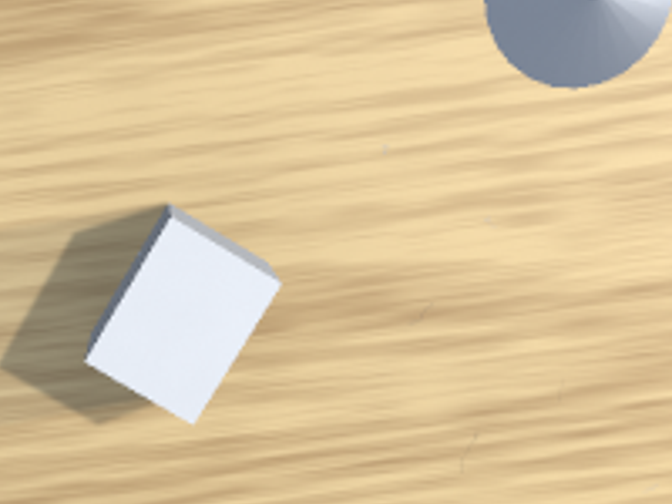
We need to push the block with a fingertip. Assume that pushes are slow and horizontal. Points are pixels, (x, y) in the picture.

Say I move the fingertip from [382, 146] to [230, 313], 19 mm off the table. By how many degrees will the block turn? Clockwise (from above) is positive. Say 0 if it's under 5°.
37
